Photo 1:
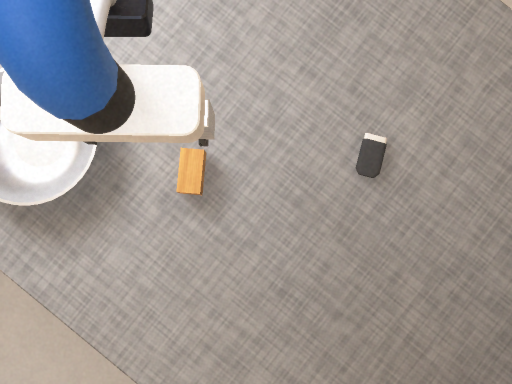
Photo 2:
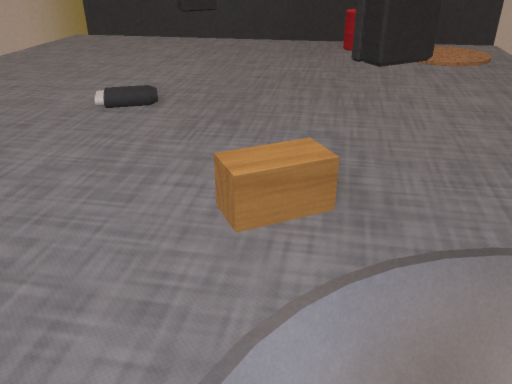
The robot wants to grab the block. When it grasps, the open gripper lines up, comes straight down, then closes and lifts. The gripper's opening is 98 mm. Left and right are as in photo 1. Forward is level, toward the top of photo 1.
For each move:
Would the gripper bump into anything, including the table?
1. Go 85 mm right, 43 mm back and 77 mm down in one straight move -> Yes
